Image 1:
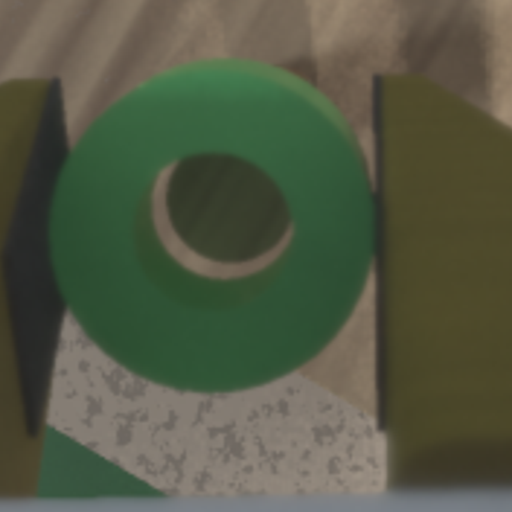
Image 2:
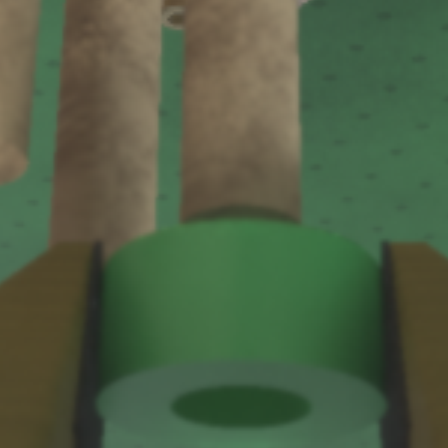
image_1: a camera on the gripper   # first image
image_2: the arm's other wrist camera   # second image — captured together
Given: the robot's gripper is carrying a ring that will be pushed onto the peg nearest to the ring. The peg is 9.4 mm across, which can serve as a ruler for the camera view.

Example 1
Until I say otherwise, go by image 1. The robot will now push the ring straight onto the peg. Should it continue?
Yes. It's lined up and straight, so guide it straight on.
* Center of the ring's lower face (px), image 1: [225, 205]
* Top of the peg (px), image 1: [231, 198]
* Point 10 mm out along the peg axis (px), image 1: [218, 223]
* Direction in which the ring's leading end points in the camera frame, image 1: [-0.03, -0.01, 1.00]
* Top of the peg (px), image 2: [240, 229]
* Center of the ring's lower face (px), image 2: [242, 272]
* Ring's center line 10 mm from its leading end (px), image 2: [241, 405]
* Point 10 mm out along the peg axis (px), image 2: [240, 358]
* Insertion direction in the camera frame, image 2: [0.00, -0.81, 0.59]
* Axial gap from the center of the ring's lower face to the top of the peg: 3.4 mm
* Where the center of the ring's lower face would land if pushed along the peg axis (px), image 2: [242, 230]
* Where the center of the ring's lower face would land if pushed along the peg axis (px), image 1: [229, 198]
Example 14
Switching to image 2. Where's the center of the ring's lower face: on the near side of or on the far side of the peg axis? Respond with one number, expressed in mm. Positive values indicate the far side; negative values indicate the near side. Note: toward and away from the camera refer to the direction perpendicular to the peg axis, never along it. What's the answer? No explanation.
0.1
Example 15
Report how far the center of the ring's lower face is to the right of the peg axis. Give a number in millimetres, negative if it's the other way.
0.1
